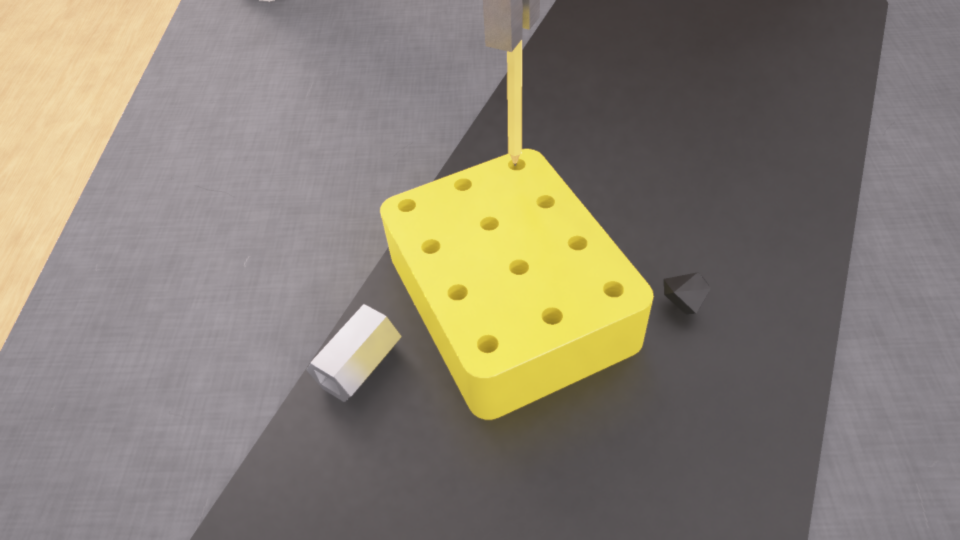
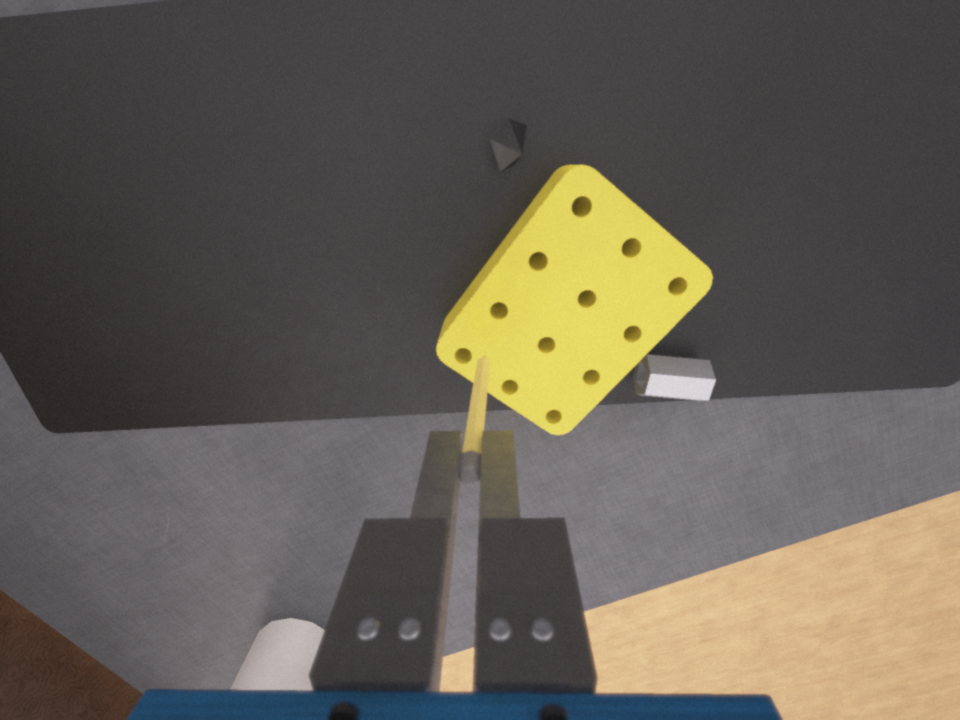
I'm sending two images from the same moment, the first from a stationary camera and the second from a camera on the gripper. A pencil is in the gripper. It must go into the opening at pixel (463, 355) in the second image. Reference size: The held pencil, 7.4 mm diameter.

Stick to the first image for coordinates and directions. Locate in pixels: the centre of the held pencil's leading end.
[515, 165]
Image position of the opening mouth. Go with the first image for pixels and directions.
[516, 164]
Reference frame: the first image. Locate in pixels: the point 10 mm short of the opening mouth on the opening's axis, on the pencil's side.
[516, 150]
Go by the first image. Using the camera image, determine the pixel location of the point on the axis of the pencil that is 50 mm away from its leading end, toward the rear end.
[514, 82]
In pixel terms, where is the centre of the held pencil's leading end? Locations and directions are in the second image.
[484, 356]
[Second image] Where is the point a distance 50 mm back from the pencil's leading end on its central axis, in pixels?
[477, 406]
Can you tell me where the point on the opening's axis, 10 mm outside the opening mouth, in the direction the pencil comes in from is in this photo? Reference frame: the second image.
[462, 363]
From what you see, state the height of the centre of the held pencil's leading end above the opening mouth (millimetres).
10.7 mm
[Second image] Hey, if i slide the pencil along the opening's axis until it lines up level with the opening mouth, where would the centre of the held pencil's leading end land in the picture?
[484, 347]
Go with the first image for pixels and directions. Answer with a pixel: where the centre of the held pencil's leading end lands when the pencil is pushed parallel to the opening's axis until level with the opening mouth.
[515, 180]
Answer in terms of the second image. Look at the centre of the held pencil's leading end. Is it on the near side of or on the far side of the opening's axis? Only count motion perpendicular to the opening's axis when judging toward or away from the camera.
Near side
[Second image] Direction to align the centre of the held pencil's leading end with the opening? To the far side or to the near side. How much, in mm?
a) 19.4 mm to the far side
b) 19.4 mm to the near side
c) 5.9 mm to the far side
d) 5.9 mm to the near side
c
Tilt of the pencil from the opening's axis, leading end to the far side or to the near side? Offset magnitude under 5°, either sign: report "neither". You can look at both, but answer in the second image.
neither
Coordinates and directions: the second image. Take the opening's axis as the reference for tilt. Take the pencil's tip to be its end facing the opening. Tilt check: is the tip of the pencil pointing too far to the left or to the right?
right
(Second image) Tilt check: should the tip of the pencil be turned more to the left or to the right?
left
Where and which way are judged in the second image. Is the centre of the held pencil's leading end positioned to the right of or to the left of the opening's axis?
Right
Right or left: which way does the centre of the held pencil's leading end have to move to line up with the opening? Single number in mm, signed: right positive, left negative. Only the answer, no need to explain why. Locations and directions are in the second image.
-11.0
